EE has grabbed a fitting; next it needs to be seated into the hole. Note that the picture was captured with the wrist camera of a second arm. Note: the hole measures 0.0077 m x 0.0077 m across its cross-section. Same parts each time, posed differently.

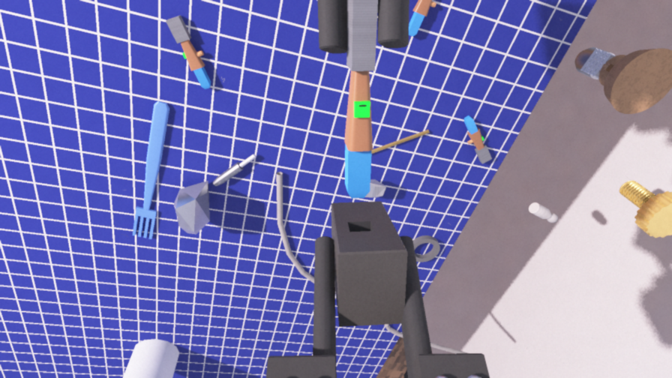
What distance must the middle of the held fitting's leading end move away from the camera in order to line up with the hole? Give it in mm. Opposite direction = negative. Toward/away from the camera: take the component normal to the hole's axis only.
+0.5
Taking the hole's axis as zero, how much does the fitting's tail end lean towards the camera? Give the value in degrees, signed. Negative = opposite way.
+8
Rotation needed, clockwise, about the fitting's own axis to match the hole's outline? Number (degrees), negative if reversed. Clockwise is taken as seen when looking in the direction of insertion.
+2
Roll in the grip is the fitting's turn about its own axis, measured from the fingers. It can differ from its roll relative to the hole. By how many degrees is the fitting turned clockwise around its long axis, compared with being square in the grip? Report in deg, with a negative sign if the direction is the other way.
-28
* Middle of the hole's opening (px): (360, 226)
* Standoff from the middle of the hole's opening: 10.9 mm

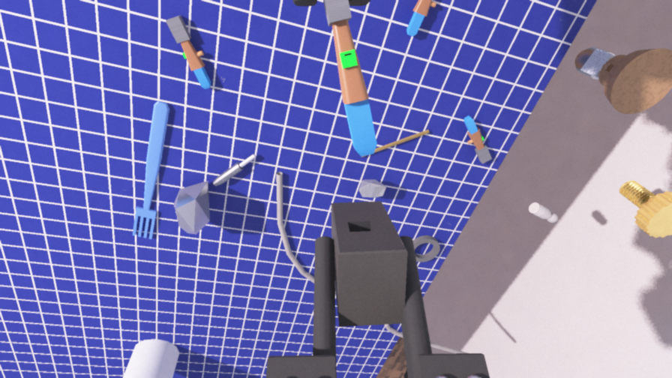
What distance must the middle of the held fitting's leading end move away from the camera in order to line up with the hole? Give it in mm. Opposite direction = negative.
-3.2
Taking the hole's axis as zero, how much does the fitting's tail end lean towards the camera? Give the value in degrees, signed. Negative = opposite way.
+2
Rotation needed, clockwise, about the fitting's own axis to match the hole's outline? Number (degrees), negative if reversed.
-1
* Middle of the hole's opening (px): (360, 226)
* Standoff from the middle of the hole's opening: 23.4 mm

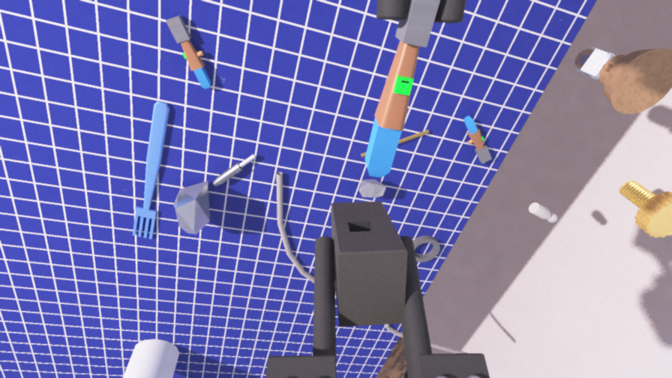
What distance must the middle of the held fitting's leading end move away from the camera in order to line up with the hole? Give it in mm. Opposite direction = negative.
+1.0
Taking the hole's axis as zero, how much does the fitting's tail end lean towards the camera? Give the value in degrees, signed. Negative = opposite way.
+11
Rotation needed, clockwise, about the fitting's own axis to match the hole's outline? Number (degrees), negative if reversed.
0
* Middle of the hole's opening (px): (360, 226)
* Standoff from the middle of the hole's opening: 18.1 mm

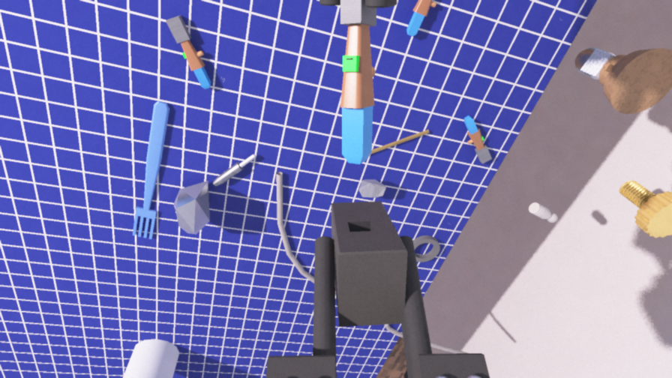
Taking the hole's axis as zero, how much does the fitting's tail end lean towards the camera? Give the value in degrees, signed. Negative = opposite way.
0
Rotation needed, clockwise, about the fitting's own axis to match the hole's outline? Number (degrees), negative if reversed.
-32
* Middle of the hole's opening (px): (360, 226)
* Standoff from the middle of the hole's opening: 21.5 mm

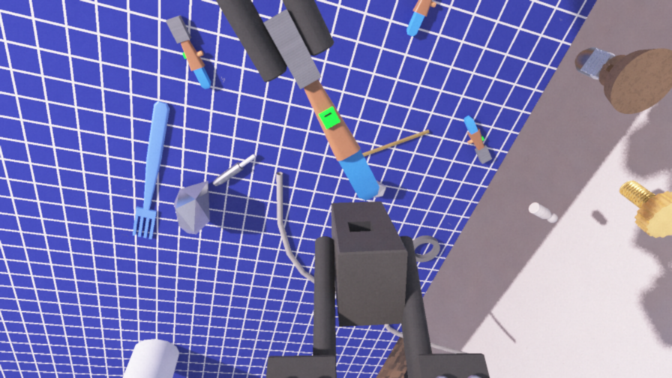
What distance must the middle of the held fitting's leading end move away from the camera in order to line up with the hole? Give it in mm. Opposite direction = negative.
+4.3
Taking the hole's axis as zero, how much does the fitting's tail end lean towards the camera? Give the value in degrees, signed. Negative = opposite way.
+14
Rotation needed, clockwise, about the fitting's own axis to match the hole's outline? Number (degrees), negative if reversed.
+4
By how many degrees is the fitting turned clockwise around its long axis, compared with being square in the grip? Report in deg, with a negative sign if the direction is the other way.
-4
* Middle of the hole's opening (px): (360, 226)
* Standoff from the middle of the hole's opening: 12.4 mm

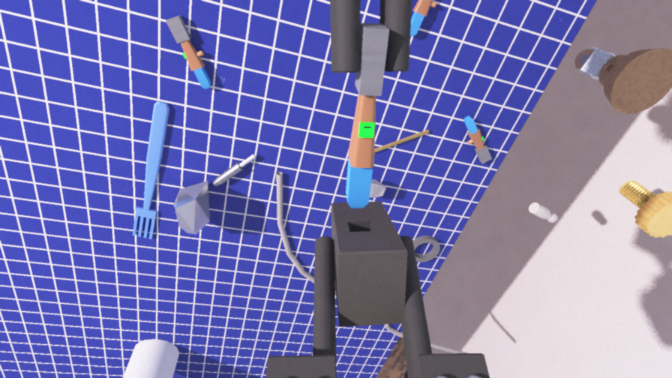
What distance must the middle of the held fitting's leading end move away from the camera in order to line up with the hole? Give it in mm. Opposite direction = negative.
-5.0
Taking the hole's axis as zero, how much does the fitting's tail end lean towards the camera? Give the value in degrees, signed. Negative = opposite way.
+13
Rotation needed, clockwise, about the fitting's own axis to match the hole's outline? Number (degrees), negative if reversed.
+1
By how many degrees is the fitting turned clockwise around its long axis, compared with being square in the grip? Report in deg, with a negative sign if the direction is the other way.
+9
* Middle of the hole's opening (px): (360, 226)
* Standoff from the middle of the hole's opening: 5.6 mm
